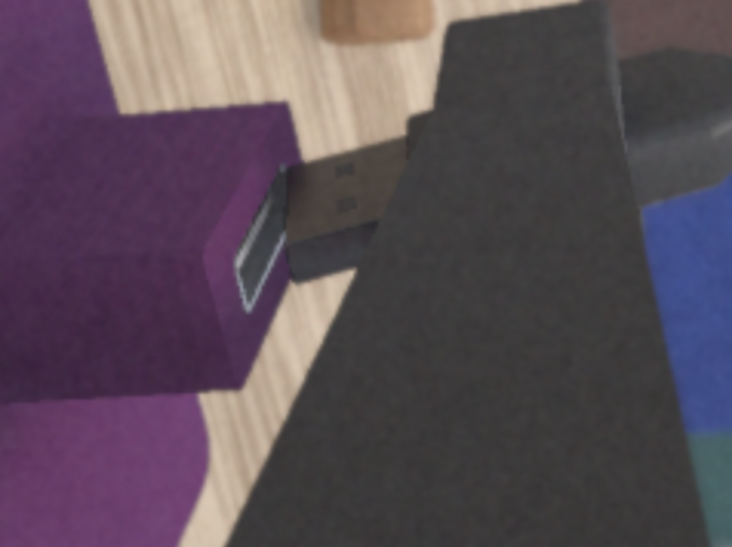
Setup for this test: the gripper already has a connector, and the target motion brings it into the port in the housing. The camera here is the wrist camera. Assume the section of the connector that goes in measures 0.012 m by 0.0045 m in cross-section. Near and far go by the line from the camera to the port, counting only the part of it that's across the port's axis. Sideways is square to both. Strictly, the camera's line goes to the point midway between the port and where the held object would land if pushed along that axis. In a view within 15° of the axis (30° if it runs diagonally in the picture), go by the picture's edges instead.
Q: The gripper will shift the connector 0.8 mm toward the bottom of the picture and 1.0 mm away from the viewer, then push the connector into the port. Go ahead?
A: Not yet. That move goes the wrong way. Swing the connector's tail end 10.9° toward the bottom of the picture and 13.9° toward the viewer, pivoting on its tip. Move the connector 0.8 mm toward the bottom of the picture and 1.0 mm toward the viewer. Then guide it straight in.
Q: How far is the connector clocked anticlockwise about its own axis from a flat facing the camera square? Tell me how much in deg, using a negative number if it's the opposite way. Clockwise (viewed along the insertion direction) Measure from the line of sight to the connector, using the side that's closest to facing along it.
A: 34.7
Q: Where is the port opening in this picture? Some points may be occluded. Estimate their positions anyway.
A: x=265, y=234
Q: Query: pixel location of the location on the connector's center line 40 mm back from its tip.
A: x=696, y=111
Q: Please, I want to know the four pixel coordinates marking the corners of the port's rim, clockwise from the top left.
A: x=282, y=169, x=293, y=211, x=247, y=307, x=235, y=260
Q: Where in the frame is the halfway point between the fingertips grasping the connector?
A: x=544, y=110
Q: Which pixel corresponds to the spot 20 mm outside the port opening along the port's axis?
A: x=475, y=220
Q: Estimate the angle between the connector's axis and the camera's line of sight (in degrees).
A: 81.9°
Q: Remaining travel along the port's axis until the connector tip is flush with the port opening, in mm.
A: 1.9 mm
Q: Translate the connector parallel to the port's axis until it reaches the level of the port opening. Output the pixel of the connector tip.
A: x=270, y=225
